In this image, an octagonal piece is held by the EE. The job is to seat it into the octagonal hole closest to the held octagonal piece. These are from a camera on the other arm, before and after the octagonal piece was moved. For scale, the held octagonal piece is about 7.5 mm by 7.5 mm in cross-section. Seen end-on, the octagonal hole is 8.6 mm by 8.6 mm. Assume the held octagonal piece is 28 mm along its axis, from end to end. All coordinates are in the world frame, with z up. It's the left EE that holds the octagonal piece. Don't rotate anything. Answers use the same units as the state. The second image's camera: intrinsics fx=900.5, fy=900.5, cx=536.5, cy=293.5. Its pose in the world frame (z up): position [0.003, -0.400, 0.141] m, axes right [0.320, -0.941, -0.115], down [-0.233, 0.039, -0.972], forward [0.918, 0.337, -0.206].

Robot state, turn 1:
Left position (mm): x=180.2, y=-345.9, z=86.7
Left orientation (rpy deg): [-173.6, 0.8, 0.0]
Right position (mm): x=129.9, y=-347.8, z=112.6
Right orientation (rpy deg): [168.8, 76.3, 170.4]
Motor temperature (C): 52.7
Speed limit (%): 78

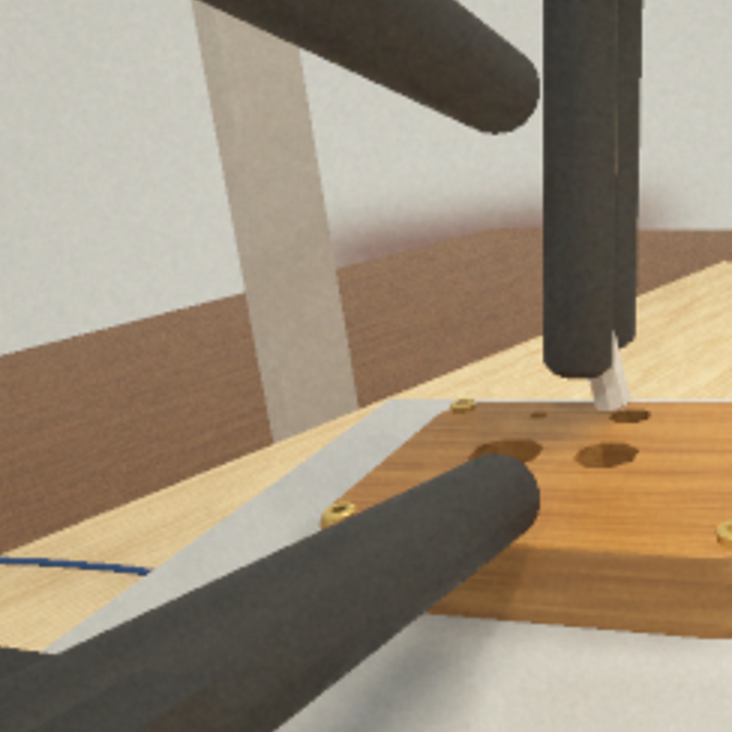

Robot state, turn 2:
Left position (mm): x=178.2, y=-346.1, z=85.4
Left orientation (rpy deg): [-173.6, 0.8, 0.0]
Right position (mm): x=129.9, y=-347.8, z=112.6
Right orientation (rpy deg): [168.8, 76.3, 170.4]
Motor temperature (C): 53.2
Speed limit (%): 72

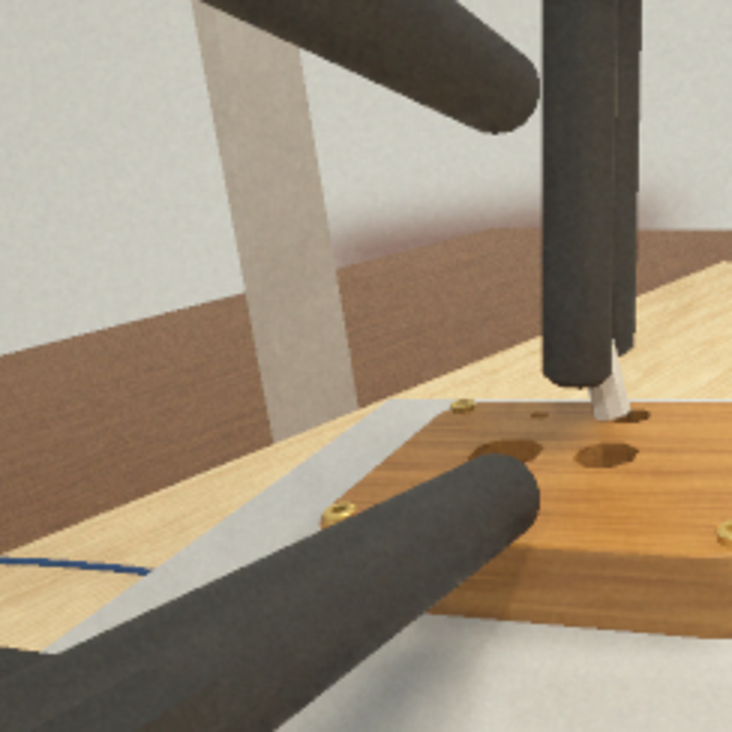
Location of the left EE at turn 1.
x=180.2, y=-345.9, z=86.7

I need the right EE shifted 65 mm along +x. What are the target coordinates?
x=194.9, y=-347.8, z=112.6
